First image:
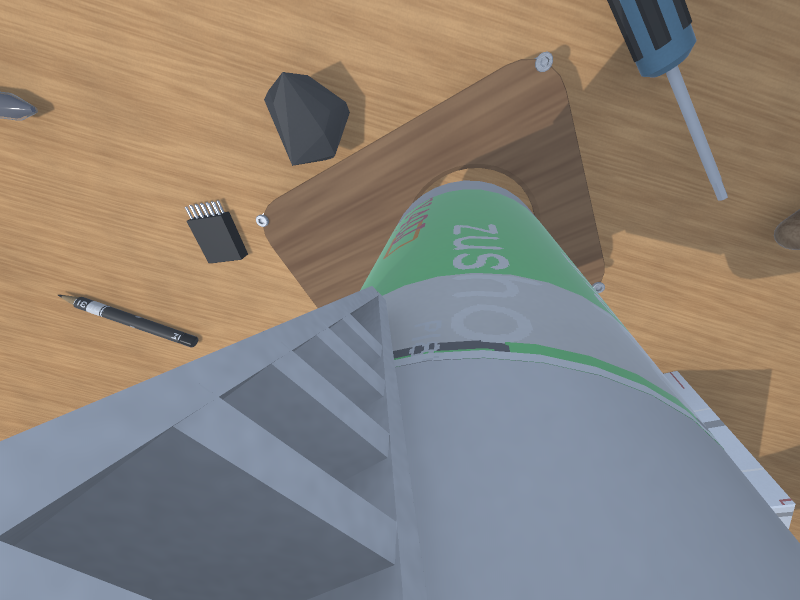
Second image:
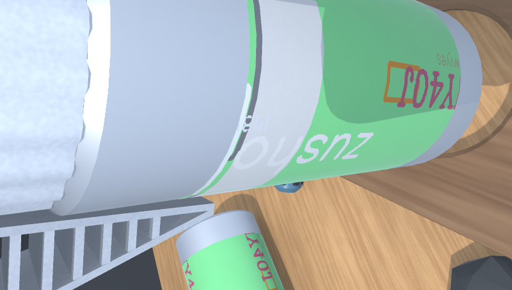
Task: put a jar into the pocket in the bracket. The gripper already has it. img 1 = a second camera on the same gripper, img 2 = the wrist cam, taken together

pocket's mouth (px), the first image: (470, 235)
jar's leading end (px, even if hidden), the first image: (463, 256)
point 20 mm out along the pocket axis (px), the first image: (474, 252)
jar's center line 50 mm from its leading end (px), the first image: (467, 329)
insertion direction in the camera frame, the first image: [0.09, -0.52, 0.85]
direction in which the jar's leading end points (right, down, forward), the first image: [0.13, -0.49, 0.86]
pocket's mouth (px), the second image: (436, 81)
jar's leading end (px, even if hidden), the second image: (400, 87)
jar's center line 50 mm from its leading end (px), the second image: (308, 77)
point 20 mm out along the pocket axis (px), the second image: (412, 76)
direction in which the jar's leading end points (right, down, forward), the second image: [0.75, -0.04, 0.66]
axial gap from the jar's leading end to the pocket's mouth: 32.1 mm
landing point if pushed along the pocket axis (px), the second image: (440, 95)
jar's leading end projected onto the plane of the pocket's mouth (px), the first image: (459, 229)

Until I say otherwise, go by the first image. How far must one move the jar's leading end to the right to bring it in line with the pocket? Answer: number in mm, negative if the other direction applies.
4.5

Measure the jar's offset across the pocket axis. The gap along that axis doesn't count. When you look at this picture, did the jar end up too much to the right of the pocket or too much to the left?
left

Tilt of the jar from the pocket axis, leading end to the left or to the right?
right

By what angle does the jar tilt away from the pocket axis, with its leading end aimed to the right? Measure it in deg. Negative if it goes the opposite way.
2

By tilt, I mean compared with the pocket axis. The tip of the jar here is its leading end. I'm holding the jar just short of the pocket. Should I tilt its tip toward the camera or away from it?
Toward the camera.

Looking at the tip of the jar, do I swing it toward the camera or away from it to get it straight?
Toward

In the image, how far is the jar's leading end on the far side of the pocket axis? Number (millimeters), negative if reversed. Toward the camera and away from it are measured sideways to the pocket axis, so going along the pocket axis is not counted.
-4.2

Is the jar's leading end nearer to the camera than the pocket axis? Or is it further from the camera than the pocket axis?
nearer
